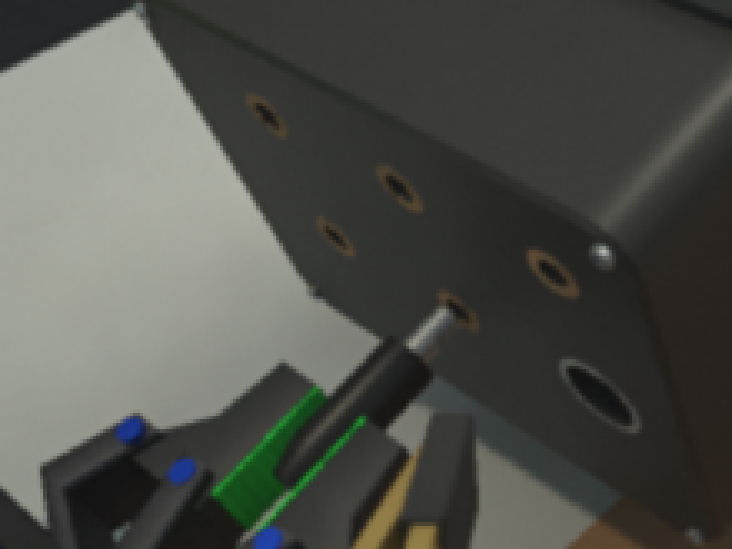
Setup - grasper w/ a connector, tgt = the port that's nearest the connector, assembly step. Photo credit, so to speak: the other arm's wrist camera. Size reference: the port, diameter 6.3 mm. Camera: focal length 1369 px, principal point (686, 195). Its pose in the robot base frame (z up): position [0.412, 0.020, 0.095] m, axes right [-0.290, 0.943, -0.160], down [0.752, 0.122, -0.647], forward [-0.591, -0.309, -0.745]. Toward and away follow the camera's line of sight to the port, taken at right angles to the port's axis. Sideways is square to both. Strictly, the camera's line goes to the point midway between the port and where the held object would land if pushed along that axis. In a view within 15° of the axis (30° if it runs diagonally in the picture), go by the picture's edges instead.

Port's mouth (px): (458, 311)
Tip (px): (451, 313)
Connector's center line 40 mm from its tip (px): (292, 482)
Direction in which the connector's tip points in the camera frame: [0.60, -0.68, 0.42]
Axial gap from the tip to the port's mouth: 2.3 mm
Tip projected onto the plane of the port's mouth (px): (460, 305)
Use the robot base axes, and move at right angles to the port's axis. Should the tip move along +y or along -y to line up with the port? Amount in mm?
-y, 1.5 mm
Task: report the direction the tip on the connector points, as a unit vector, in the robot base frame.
[-0.93, 0.36, 0.03]
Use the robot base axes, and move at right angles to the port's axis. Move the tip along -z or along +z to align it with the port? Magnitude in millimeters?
-z, 3.0 mm
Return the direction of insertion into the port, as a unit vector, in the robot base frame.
[-0.94, 0.35, 0.00]
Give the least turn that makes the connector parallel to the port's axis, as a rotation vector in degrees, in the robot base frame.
[-1, -2, 0]
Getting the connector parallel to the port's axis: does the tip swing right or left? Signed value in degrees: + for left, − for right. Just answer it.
-1
